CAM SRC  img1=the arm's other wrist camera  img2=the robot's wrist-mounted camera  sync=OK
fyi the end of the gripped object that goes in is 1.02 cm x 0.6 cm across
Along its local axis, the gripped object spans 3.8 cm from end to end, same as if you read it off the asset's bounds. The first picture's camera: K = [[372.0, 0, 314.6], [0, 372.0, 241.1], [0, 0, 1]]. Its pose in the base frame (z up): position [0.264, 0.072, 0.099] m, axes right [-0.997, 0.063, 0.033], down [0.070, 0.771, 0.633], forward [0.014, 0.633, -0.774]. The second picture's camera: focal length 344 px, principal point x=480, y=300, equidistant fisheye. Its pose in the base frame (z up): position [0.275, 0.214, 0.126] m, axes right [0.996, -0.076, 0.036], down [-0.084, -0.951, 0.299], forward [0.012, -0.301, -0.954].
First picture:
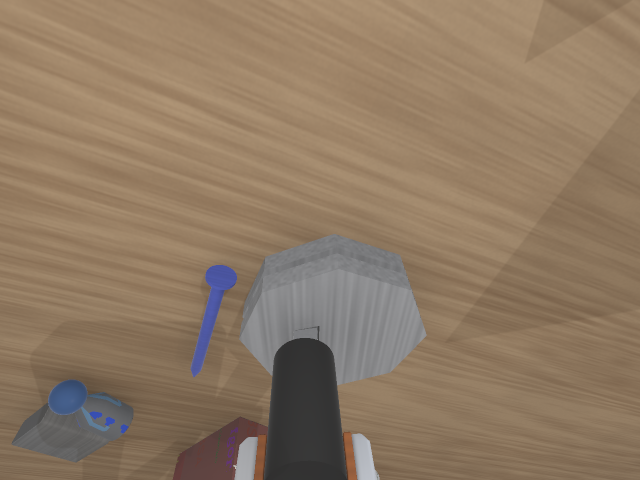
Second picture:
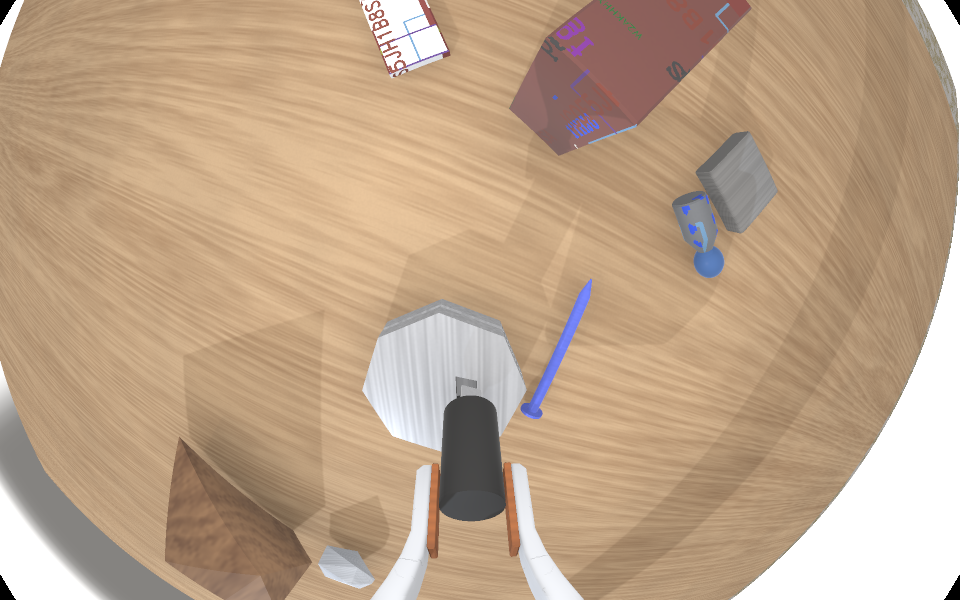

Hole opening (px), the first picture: x=307, y=338
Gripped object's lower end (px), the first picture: x=303, y=340
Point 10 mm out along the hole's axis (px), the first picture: x=308, y=371
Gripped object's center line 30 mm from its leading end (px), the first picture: x=305, y=447
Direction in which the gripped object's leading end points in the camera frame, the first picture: [-0.04, -0.47, 0.88]
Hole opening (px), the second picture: x=466, y=391
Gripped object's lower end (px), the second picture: x=469, y=396
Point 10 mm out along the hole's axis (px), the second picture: x=466, y=410
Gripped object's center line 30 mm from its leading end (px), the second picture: x=471, y=480
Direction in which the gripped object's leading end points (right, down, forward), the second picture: [-0.04, -0.47, 0.88]
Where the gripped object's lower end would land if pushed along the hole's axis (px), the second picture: x=469, y=394
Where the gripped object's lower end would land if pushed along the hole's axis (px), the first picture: x=303, y=336
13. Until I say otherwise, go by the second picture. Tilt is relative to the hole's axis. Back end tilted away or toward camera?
away
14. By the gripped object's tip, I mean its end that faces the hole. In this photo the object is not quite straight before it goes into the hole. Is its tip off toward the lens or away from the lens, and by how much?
Toward the lens, 11°
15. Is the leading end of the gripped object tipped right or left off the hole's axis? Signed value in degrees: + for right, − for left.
0
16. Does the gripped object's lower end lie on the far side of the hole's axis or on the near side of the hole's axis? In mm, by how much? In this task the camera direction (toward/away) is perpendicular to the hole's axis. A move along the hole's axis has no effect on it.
Far side, 1.1 mm
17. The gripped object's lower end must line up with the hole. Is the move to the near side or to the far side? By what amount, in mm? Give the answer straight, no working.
Near side, 1.1 mm
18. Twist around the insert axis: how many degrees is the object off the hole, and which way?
6°, clockwise
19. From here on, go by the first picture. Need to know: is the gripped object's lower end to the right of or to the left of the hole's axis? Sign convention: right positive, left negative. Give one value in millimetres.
-1.0
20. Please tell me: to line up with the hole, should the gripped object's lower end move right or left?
Right
